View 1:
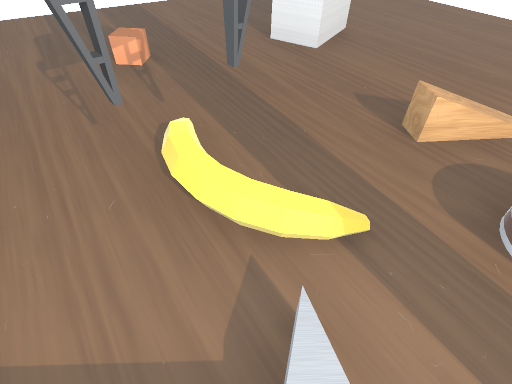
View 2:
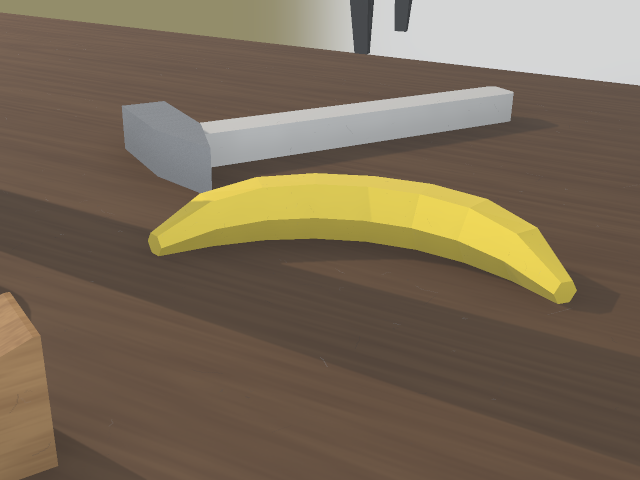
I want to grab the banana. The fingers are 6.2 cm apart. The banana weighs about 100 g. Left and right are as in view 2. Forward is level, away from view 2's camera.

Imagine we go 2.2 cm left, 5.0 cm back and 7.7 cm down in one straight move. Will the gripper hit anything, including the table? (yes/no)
yes
